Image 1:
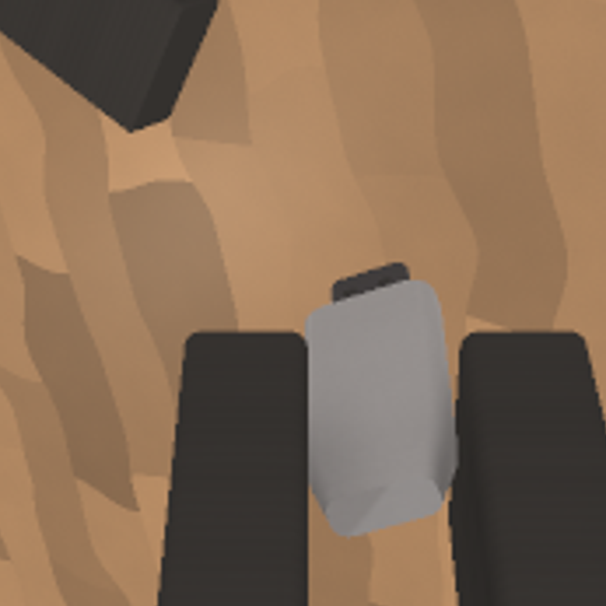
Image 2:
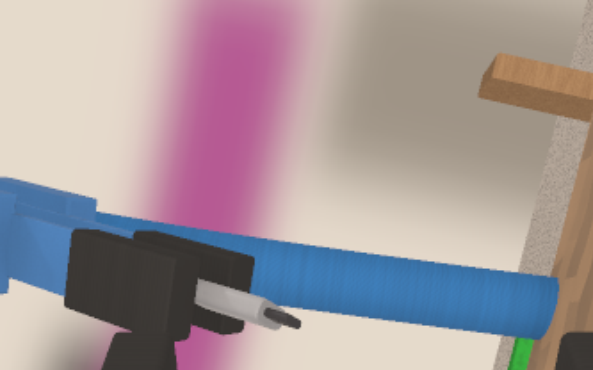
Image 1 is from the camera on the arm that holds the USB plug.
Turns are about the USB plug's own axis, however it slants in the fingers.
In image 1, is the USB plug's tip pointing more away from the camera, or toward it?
Away

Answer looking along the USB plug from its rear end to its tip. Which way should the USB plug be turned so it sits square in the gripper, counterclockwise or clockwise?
Clockwise
